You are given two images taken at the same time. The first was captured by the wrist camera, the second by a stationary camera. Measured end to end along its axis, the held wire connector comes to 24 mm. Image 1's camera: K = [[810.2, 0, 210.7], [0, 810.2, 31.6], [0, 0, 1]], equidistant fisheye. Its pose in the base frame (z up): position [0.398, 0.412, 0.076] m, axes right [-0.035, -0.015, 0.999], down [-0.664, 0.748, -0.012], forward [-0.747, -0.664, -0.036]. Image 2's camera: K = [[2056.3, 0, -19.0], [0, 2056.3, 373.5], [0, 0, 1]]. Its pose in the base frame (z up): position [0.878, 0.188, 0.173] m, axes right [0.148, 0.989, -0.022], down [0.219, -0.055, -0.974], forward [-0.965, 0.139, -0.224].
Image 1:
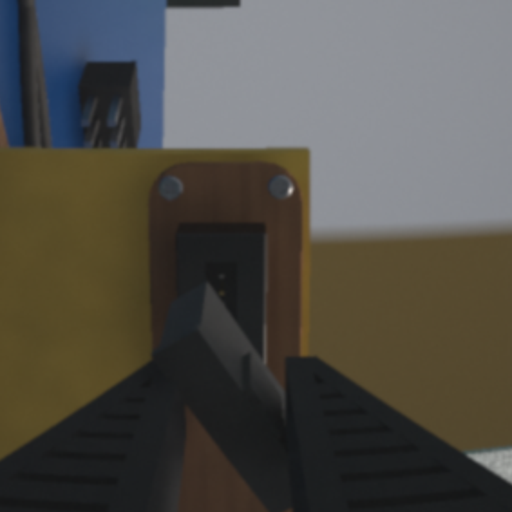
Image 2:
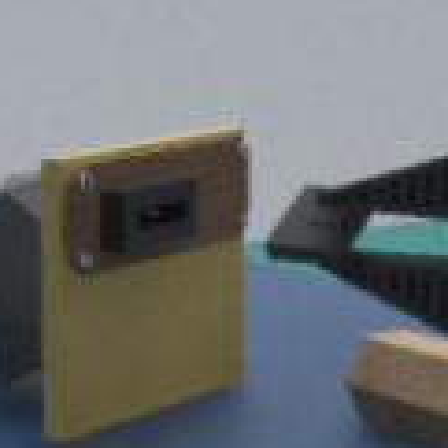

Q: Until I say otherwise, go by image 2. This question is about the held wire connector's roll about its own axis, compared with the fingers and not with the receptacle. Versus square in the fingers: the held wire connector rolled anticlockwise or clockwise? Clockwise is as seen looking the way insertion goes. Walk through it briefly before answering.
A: Across its leading end, its midline runs from (283, 213) to (289, 230)
Square in the fingers, that would run from (286, 210) to (286, 232)
So it's rolled about 31° anticlockwise
Answer: Anticlockwise

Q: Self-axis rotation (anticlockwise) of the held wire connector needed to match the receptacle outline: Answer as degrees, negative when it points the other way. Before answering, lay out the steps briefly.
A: Across its leading end, its midline runs from (283, 213) to (289, 230)
Matched to the receptacle, that would run from (286, 210) to (286, 232)
So it's rolled about 32° anticlockwise
Answer: -32

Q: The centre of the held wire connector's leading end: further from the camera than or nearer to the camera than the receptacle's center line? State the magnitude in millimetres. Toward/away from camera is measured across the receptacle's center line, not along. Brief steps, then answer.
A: Image 2: leading end at (286, 221), receptacle at (162, 214)
Image 1: leading end at (238, 360), receptacle at (221, 321)
Let g be the gap along the axis, d the offset away from image 2's camera, and s the offset downward in image 2
s ≈ -1.4 mm
In image 2 it looks 37.9 mm out along the axis: 0.82 g + 0.57 d = 37.9
In image 1 it looks 6.3 mm out along the axis: 0.35 g + 0.93 d - 0.1 s = 6.3
Solving: g = 56.4 mm, d = -14.6 mm
Answer: 14.6 mm nearer

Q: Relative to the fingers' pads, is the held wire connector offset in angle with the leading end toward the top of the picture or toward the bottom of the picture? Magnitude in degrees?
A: 0 degrees
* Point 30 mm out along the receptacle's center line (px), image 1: (218, 374)
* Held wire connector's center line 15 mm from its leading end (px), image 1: (237, 401)
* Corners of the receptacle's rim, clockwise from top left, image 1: (205, 262), (236, 262), (237, 376), (207, 376)
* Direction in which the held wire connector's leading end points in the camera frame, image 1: [0.04, 0.01, 1.00]
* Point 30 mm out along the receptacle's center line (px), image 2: (240, 221)
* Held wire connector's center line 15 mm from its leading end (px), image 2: (329, 225)
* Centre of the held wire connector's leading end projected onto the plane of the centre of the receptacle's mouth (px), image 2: (138, 207)
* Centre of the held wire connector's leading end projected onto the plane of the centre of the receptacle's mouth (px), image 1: (239, 262)

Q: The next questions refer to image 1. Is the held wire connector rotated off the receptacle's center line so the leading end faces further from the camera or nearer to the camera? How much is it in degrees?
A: 1 degree further
